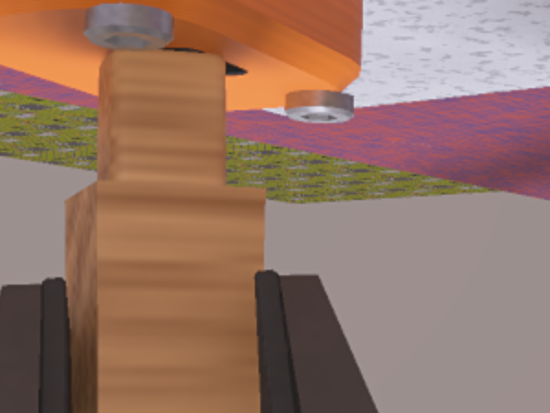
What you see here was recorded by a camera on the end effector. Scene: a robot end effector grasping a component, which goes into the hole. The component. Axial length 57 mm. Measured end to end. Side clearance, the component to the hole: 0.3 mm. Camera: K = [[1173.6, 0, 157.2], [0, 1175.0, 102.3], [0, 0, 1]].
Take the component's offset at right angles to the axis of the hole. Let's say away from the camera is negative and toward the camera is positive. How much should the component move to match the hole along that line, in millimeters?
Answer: -2.7 mm

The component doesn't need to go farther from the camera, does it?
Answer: Yes, it does.

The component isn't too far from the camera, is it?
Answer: No, it isn't.

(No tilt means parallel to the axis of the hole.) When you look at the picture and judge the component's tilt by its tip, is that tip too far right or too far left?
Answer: The tip is too far left.

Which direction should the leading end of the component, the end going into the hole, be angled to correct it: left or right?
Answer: right

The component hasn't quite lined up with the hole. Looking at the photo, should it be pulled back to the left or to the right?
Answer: It should be pulled back to the right.
